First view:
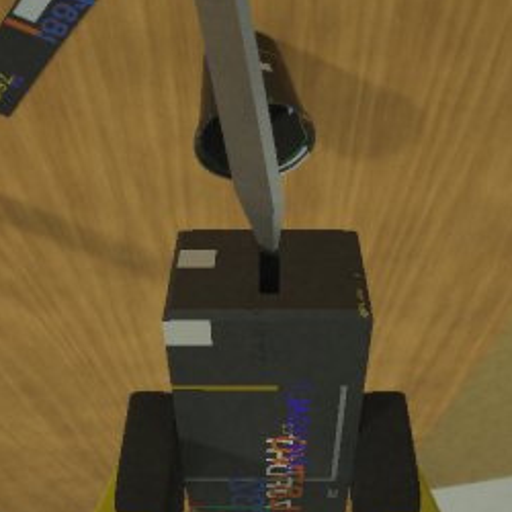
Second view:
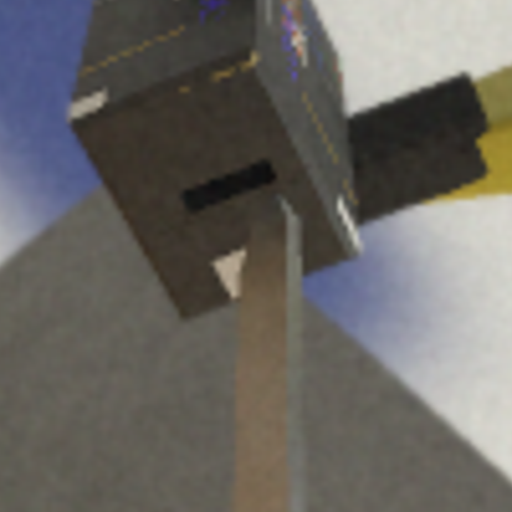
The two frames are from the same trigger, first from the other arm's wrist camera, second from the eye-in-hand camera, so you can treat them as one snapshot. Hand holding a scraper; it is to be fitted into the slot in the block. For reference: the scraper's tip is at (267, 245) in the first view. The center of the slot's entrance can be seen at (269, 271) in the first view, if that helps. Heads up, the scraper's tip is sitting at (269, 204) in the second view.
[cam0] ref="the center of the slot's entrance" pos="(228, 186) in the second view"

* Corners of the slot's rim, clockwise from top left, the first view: (259, 250), (279, 250), (280, 294), (258, 294)
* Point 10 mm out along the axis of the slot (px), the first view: (269, 218)
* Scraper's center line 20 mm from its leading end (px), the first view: (243, 117)
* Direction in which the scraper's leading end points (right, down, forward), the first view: [0.16, 0.77, 0.62]
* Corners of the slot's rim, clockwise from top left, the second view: (178, 193), (267, 158), (278, 180), (189, 214)
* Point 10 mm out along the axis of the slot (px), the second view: (227, 225)
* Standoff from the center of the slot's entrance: 8 mm
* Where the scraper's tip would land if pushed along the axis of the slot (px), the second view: (268, 172)
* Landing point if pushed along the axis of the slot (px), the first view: (267, 291)
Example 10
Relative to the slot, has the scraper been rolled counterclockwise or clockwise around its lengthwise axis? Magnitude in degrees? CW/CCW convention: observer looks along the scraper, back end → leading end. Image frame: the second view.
35° counterclockwise
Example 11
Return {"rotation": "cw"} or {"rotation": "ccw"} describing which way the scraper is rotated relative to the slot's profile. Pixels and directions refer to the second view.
{"rotation": "ccw"}
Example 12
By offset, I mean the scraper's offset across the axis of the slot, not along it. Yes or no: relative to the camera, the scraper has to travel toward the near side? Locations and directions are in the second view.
No
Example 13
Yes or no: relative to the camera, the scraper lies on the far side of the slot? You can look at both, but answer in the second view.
No
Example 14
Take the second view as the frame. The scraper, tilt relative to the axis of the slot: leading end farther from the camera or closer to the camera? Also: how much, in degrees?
10° closer
